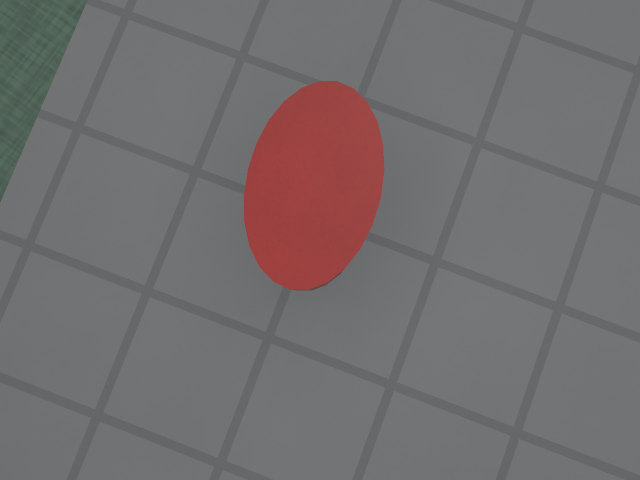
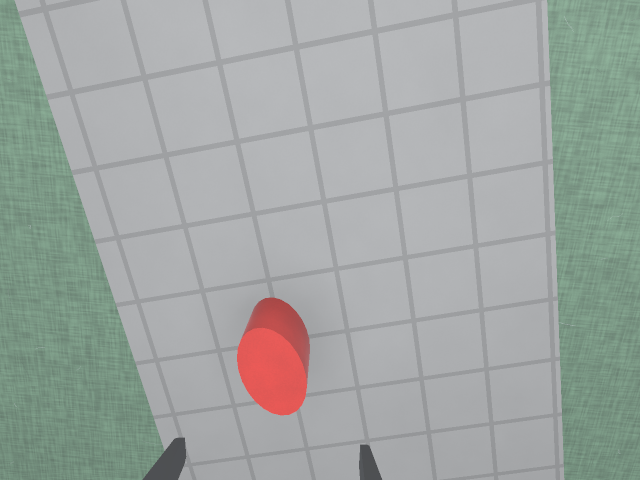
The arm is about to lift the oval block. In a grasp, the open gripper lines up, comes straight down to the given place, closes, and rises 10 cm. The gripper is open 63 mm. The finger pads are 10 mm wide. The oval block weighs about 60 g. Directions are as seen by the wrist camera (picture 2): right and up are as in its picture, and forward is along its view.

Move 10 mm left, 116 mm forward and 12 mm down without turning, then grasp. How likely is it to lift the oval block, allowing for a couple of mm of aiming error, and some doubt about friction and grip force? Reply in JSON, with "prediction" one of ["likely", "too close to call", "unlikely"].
{"prediction": "too close to call"}

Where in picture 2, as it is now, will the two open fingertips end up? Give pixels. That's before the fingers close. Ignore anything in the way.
[228, 375] and [327, 378]
